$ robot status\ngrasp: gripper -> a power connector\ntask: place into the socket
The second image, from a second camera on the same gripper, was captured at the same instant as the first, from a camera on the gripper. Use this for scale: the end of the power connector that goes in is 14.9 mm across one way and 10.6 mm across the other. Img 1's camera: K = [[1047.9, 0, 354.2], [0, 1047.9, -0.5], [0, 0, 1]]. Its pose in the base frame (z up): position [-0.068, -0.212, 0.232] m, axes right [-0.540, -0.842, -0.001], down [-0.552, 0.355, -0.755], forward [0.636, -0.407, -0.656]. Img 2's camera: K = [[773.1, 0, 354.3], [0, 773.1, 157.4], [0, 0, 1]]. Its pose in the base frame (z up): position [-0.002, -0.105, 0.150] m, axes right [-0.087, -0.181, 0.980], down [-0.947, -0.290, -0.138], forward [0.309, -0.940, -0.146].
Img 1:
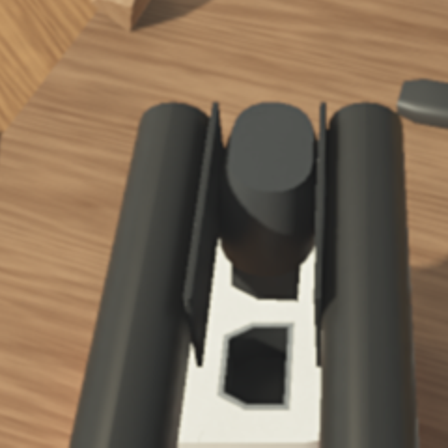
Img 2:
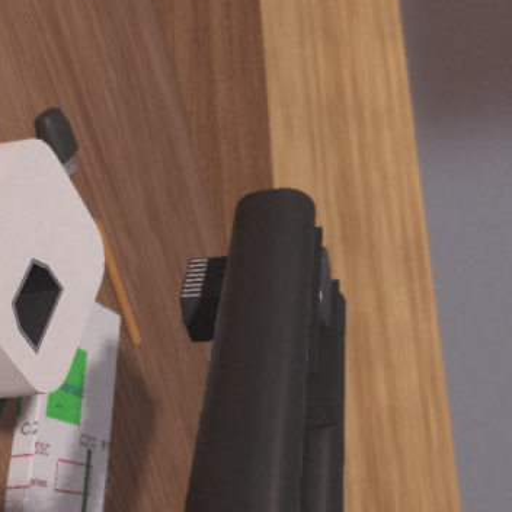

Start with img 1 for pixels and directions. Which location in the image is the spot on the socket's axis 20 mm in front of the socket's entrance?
(248,301)
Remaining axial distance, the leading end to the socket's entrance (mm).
31.9 mm
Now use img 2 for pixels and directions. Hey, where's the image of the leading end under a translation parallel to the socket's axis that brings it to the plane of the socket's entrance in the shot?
(44,313)
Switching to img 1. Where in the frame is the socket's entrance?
(256,364)
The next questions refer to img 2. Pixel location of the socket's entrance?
(36,300)
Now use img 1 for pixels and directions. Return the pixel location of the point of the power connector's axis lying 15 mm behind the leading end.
(269,200)
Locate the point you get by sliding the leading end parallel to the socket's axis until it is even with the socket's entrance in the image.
(277,366)
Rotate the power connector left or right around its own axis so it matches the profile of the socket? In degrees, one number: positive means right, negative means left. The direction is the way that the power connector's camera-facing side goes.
0
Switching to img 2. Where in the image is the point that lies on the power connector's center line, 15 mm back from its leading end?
(264,290)
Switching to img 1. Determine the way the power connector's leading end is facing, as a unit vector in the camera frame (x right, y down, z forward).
[-0.08, 0.76, 0.65]
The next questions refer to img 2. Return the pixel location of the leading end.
(190,295)
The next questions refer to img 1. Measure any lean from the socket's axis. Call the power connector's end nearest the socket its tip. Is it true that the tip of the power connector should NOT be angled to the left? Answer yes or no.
yes
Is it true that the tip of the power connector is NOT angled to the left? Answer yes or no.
no
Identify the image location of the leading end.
(267,260)
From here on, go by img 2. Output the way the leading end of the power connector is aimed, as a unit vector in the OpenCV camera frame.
[-0.99, 0.08, 0.09]
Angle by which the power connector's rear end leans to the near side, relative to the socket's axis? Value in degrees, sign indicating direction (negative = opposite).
-4
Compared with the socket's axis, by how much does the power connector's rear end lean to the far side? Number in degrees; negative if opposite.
4
